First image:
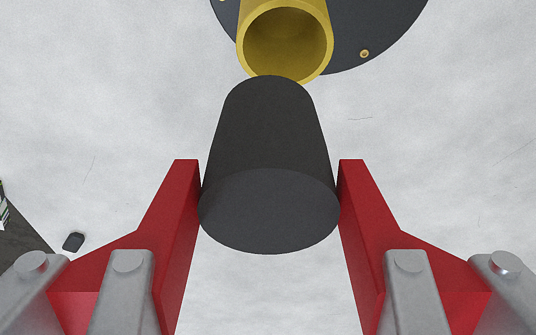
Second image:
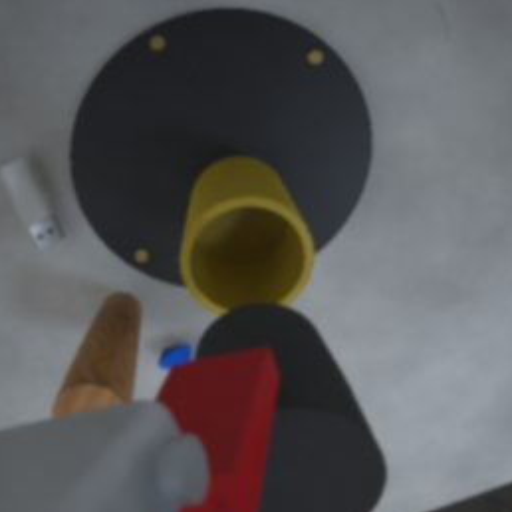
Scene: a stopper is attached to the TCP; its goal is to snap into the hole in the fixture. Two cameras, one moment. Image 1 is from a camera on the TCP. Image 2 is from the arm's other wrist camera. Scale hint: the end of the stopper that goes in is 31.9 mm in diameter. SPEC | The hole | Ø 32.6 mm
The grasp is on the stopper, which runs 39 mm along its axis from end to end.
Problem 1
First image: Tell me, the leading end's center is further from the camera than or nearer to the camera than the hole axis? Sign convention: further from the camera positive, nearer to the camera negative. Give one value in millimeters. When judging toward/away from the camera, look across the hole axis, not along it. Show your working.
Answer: The first image: leading end at (268, 114), hole at (284, 48)
The second image: leading end at (259, 361), hole at (247, 261)
Let g be the gap along the axis, d the offset away from the first image's camera, and s the offset to the right in the first image
s ≈ -6.1 mm
In the first image it looks 19.0 mm out along the axis: 0.49 g + 0.87 d + 0.03 s = 19.0
In the second image it looks -1.0 mm across the axis (right is positive): 0.98 d - 0.17 s = -1.0
Solving: g = 42.8 mm, d = -2.1 mm
So: -2.1
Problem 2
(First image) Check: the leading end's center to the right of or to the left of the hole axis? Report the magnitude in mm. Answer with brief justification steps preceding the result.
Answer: Leading end at (268, 114), hole at (284, 48)
Gap along the axis ≈ 42.9 mm
Pushed straight in, it lands at (268, 43)
Its miss has a component of 15.9 px to the left
Scale that way ≈ 2.6 px/mm
Offset = 15.9 / 2.6 = 6.1 mm
So: 6.1 mm left
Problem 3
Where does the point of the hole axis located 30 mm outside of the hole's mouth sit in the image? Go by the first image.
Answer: (287, 94)
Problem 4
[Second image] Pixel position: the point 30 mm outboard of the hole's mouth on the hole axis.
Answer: (255, 307)
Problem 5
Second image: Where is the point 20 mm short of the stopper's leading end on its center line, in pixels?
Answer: (269, 419)
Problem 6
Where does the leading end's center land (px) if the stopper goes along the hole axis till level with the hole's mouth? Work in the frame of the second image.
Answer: (247, 282)
